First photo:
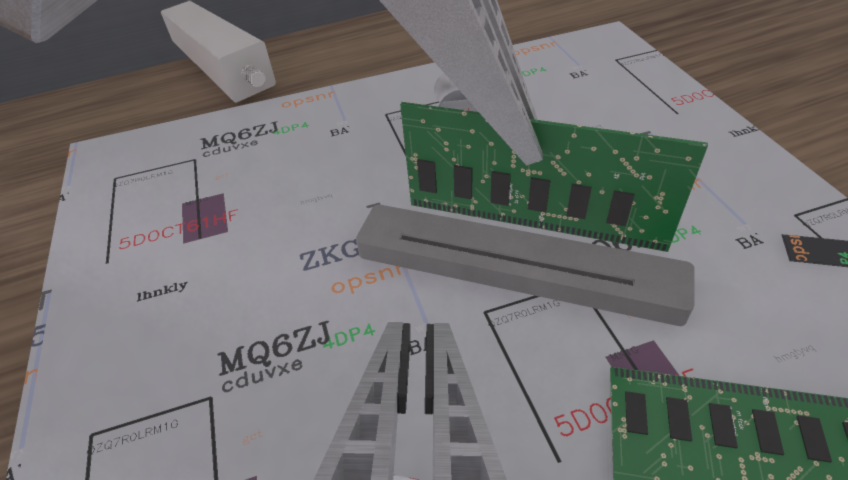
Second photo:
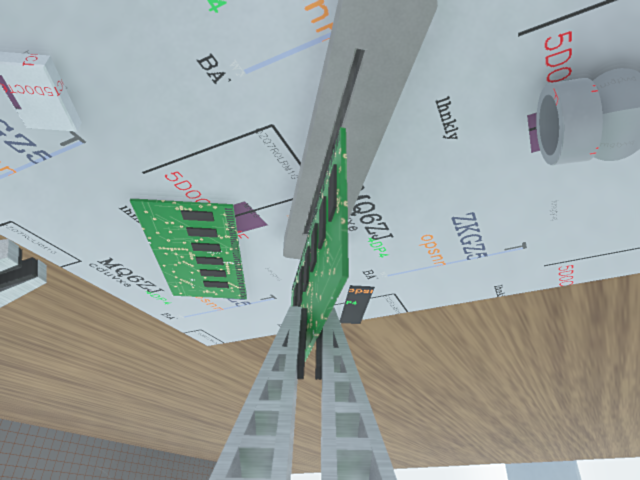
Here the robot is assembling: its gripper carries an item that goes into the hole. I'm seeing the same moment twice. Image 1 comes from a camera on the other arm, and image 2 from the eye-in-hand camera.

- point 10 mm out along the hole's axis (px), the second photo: [326, 184]
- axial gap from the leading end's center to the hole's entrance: 24.5 mm

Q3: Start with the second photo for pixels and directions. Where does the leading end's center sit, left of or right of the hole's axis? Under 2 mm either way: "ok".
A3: left

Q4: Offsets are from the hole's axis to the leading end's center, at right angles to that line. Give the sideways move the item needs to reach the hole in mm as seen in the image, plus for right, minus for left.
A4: +4.9 mm
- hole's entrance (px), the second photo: [326, 164]
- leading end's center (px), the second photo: [312, 226]

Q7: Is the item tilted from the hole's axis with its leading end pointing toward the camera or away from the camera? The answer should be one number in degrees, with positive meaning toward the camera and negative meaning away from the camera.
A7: 0

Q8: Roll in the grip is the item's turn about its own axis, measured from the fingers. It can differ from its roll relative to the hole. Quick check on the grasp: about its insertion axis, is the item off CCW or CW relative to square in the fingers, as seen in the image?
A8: CW

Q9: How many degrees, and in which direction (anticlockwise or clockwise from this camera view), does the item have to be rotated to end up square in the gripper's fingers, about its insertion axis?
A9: 10°, anticlockwise

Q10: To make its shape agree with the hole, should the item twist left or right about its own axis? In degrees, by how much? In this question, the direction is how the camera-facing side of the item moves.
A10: 0°
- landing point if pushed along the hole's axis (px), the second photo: [314, 176]
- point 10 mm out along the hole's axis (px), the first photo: [512, 241]
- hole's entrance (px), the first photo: [511, 258]
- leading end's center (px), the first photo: [532, 226]

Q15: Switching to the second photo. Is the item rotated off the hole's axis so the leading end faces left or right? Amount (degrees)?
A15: 0°
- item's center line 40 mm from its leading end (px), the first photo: [541, 141]

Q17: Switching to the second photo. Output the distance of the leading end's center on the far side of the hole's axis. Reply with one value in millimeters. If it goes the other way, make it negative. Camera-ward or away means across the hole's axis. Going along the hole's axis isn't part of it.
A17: 7.1
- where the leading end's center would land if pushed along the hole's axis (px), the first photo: [528, 268]
